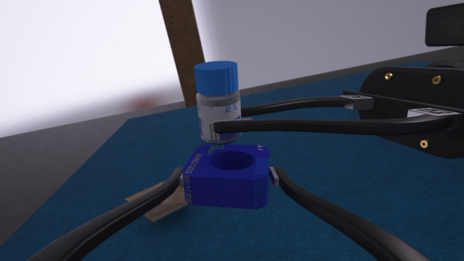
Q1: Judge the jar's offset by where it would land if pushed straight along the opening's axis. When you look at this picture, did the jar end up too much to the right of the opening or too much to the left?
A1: left
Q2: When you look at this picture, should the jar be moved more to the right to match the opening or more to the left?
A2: right
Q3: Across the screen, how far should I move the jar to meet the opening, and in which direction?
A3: 5.1 mm to the right
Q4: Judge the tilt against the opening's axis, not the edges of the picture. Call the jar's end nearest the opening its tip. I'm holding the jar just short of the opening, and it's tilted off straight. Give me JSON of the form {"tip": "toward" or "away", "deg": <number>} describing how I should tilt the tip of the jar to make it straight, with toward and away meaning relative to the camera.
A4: {"tip": "toward", "deg": 6}
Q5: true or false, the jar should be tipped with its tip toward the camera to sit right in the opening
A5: true
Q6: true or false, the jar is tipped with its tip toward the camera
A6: false
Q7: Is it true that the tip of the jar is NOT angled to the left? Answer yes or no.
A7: yes
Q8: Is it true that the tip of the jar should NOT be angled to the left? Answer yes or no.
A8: no
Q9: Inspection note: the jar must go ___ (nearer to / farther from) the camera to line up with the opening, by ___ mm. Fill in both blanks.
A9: Nearer to, 3.5 mm
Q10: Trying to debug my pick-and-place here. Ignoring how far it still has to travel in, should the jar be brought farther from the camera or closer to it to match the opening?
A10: Closer
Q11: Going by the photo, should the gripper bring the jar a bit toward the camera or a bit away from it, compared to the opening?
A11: A bit toward the camera, 3.5 mm.
